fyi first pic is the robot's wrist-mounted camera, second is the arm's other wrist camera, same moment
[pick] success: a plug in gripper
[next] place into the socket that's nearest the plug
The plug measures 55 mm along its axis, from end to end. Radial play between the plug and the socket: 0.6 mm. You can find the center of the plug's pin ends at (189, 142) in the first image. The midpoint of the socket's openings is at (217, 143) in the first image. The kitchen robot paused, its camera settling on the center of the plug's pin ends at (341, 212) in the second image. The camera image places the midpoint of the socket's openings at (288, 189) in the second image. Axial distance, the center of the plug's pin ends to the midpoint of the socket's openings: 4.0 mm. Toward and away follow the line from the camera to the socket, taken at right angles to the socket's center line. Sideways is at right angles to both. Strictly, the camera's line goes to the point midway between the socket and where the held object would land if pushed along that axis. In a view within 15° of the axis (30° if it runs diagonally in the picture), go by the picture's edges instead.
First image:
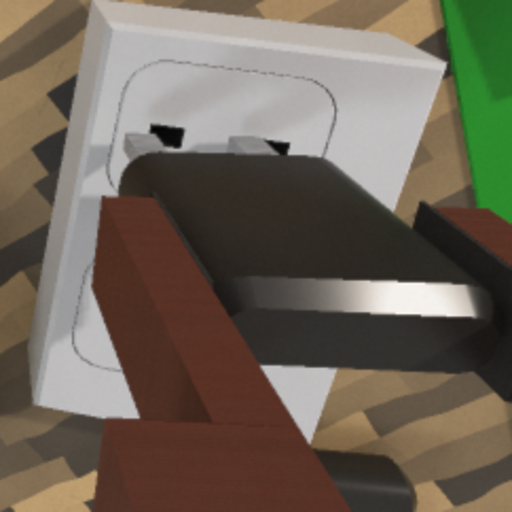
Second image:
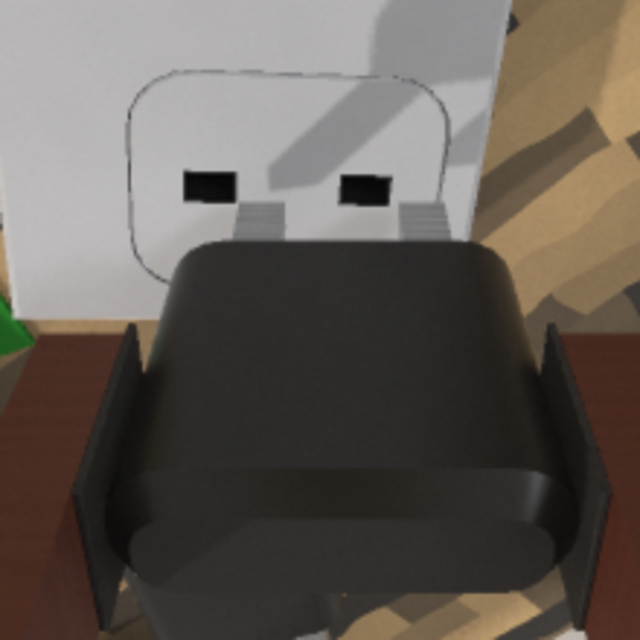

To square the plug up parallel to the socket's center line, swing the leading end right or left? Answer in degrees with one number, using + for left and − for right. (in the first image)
-4
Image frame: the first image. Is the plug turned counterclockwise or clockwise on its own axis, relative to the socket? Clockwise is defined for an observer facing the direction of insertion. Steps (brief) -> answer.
Across its leading end, its midline runs from (123, 140) to (256, 143)
Matched to the socket, that would run from (124, 135) to (255, 148)
So it's rolled about 5° counterclockwise
Answer: Counterclockwise
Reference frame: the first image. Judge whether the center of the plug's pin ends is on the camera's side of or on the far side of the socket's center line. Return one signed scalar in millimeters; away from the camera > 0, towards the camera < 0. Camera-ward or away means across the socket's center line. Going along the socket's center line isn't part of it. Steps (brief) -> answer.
The first image: leading end at (189, 142), socket at (217, 143)
The second image: leading end at (341, 212), socket at (288, 189)
Let g be the gap along the axis, d the offset away from the first image's camera, and s the offset to the right in the first image
s ≈ -4.5 mm
In the first image it looks -3.0 mm out along the axis: 0.54 g + 0.84 d + 0.02 s = -3.0
In the second image it looks 3.9 mm out along the axis: 0.51 g - 0.7 d + 0.5 s = 3.9
Solving: g = 3.9 mm, d = -6.0 mm
Answer: -6.0
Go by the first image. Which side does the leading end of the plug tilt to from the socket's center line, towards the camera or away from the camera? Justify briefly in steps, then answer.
Leading end at (189, 142)
50 mm back along its center line: (335, 314)
If it were straight, that would be at (300, 308)
The difference has a component of 21.6 px away from the camera
At about 6.31 px/mm, that's 21.6 / 6.31 = 3.4 mm
Its tail end leans asin(3.4 / 50) = 4° that way, so its leading end points towards the camera
Answer: Towards
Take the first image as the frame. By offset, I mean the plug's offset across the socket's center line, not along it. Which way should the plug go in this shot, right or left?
It should go right.
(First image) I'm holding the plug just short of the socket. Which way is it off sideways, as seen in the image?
Left.
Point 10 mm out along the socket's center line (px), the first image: (234, 166)
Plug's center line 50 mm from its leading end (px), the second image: (341, 510)
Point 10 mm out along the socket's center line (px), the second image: (291, 227)
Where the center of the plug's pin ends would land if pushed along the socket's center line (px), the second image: (339, 197)
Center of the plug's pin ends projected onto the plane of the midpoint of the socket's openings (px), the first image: (183, 133)
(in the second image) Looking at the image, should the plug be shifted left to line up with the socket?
Yes
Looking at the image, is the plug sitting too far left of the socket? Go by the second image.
No
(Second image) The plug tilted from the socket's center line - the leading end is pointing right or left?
Right
